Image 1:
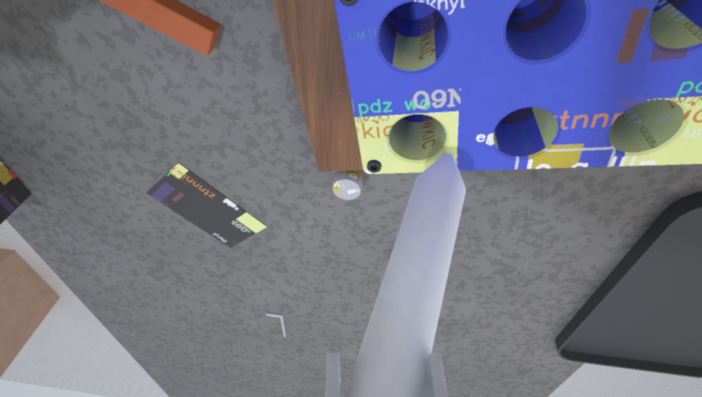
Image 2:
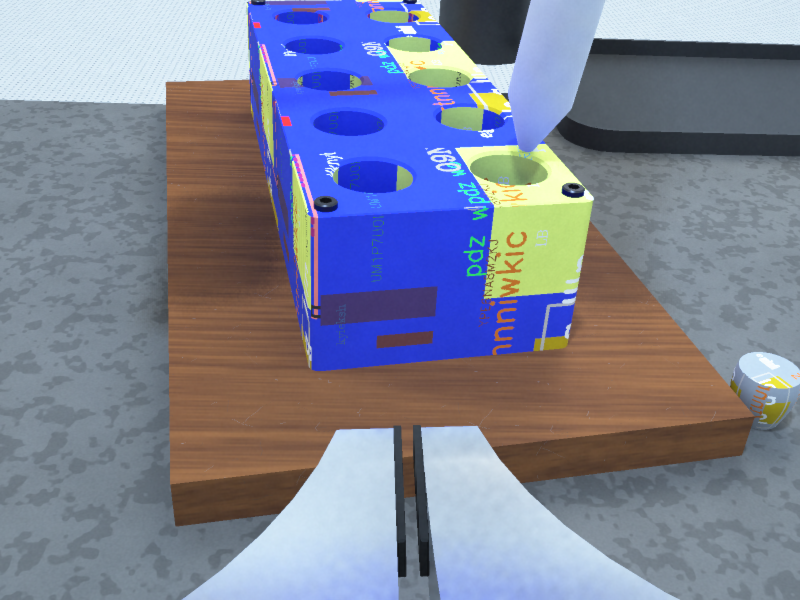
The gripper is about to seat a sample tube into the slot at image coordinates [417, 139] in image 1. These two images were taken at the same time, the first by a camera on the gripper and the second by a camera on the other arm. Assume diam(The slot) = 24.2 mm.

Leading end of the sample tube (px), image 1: (447, 157)
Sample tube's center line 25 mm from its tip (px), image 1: (436, 199)
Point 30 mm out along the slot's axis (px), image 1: (415, 187)
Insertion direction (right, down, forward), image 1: [0.13, -0.71, 0.70]
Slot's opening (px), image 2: (509, 167)
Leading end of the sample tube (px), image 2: (526, 147)
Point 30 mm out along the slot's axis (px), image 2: (520, 72)
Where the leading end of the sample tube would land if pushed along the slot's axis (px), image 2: (525, 149)
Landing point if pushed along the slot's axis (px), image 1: (447, 156)
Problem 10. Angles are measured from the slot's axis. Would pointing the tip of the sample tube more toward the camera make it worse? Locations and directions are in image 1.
Yes
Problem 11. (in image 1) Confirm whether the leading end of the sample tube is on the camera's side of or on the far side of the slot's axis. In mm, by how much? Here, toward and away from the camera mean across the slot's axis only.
10.0 mm to the far side
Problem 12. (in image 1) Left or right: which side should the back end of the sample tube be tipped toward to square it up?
Right
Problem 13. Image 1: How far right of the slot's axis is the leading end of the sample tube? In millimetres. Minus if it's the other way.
12.8
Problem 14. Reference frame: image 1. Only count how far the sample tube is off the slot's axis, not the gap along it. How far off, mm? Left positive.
-12.8 mm
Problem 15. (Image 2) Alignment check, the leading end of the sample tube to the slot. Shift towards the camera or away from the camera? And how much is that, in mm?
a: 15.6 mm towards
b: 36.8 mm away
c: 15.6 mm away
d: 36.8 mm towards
a
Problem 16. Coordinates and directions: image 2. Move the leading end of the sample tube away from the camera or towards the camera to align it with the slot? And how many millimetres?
15.6 mm towards
